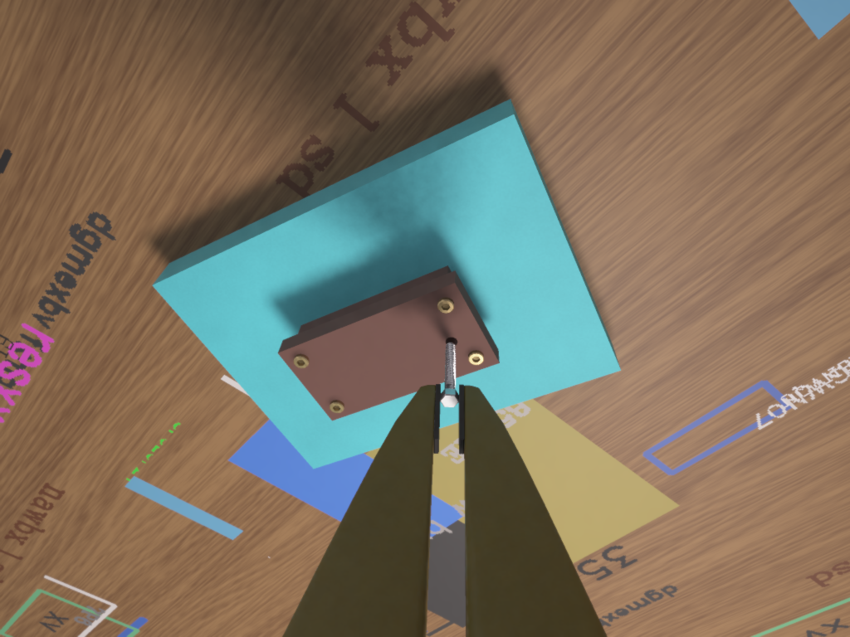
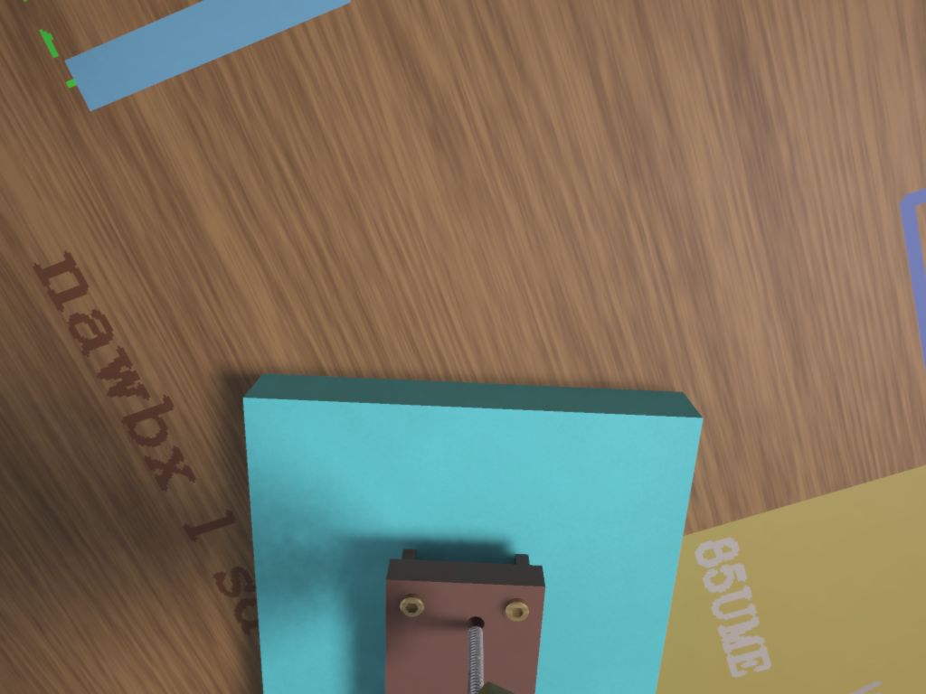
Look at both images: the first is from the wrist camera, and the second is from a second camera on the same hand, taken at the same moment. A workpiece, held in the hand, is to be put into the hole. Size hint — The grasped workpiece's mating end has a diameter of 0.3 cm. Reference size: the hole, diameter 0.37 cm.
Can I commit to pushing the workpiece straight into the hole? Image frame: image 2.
Yes. It's lined up and straight, so guide it straight in.

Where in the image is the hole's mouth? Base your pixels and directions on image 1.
[451, 341]

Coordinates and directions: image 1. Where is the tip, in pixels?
[450, 346]

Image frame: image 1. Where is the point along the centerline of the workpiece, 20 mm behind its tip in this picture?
[449, 390]

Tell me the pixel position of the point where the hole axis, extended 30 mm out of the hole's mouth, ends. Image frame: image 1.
[449, 411]

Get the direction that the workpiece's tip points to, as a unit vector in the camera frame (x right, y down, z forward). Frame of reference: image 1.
[0.04, -0.57, 0.82]

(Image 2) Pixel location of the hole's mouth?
[475, 623]

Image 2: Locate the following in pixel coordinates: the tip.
[475, 631]

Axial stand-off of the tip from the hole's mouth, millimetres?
1.9 mm

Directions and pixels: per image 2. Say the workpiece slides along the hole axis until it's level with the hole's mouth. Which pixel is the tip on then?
[475, 625]

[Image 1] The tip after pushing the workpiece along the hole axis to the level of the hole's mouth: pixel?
[450, 342]

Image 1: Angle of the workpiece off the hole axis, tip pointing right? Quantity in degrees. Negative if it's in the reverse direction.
-0.5

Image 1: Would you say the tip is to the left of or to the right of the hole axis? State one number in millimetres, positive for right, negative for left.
-0.3
